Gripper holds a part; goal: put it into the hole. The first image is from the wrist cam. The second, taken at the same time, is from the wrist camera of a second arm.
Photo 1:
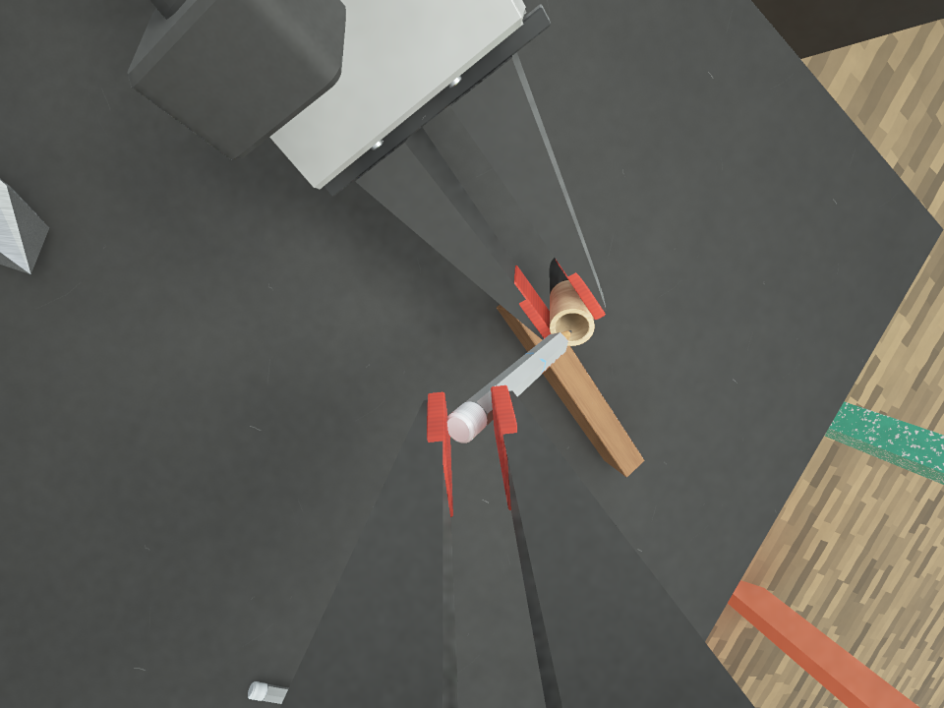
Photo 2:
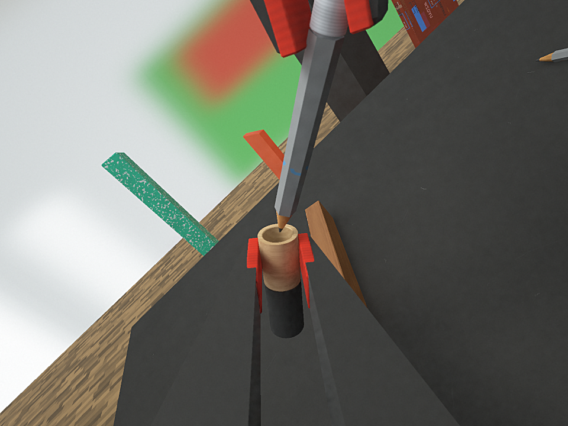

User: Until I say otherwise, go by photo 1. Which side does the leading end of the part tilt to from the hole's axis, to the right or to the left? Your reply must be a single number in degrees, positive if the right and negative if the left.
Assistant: 20
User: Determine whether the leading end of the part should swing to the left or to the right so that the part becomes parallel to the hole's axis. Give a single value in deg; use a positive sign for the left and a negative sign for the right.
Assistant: 20
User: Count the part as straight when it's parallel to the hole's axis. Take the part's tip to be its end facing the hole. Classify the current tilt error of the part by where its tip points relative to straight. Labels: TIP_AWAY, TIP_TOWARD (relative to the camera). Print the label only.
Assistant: TIP_AWAY
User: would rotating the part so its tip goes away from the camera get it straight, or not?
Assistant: no
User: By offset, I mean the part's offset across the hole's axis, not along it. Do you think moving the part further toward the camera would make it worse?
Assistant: No
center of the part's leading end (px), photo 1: (570, 331)
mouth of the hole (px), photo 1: (571, 327)
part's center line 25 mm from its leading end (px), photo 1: (550, 349)
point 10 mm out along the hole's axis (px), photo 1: (572, 340)
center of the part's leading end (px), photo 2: (280, 231)
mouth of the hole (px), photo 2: (277, 233)
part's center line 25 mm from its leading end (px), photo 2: (288, 195)
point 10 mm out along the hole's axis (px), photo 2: (275, 215)
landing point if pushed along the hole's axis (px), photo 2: (280, 232)
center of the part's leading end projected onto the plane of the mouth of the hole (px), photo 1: (570, 331)
